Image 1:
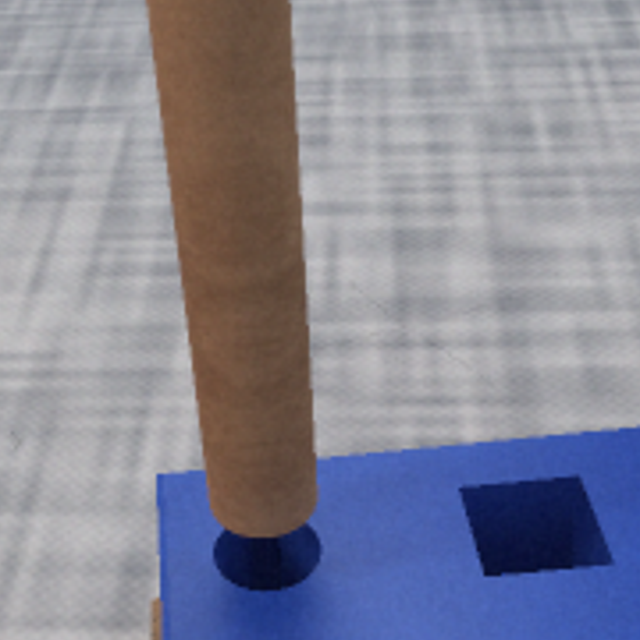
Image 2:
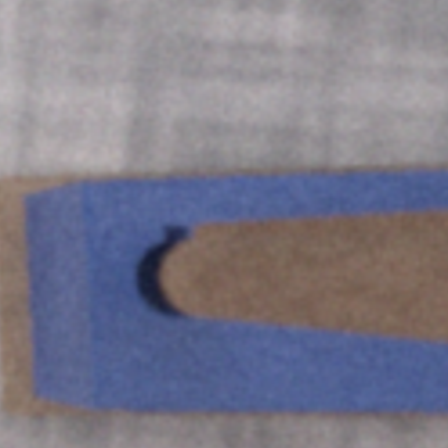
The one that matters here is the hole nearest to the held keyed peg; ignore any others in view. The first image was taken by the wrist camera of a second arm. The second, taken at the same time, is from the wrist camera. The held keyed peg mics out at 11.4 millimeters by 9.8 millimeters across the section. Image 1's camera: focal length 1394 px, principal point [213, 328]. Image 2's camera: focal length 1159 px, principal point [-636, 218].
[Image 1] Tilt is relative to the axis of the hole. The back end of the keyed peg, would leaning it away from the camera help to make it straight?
Yes
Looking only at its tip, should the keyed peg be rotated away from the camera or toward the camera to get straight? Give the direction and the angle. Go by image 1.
Toward the camera, 2°
